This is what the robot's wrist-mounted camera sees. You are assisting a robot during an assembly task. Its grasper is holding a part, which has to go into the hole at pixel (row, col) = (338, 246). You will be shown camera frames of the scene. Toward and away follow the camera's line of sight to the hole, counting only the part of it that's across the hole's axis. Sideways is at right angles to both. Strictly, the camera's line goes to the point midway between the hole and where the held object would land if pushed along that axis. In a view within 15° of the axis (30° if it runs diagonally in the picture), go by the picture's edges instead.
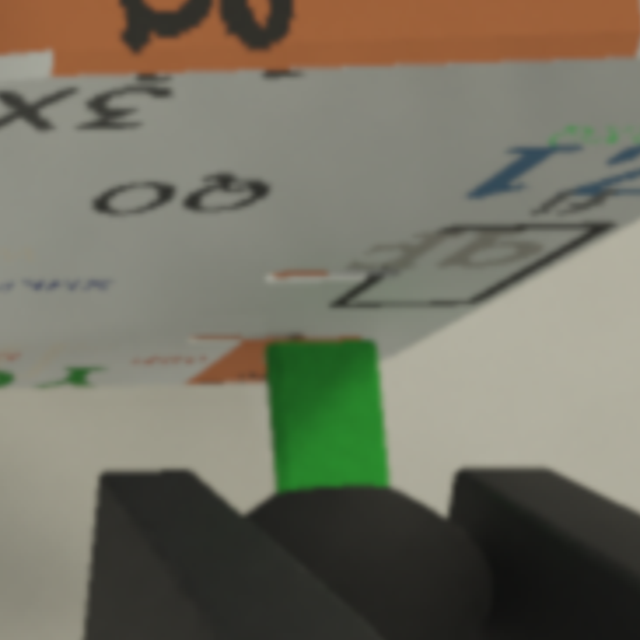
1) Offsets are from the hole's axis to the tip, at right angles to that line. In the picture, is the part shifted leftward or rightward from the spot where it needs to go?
It's shifted rightward.
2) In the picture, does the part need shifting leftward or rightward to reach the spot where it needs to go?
It needs shifting leftward.
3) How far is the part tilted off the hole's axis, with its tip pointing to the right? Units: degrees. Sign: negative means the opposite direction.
0.0
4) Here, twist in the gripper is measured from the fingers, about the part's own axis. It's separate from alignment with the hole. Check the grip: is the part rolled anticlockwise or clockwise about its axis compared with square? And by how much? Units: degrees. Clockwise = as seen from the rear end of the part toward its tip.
0.0 degrees
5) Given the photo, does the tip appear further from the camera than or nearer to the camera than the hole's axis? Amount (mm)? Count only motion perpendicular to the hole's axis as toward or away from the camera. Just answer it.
4 mm nearer
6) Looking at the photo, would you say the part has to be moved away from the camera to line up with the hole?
Yes
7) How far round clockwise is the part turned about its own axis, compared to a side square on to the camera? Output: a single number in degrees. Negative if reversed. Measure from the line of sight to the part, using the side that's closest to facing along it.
24.4
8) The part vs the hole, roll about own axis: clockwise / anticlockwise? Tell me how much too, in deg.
3.2 degrees clockwise
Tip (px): [320, 343]
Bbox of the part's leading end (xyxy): [260, 339, 380, 346]
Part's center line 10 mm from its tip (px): [333, 494]
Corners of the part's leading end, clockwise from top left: [260, 346], [270, 340], [380, 339], [369, 345]
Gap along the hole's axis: 2 mm
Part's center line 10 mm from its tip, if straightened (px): [333, 494]
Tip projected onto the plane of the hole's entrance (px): [318, 316]
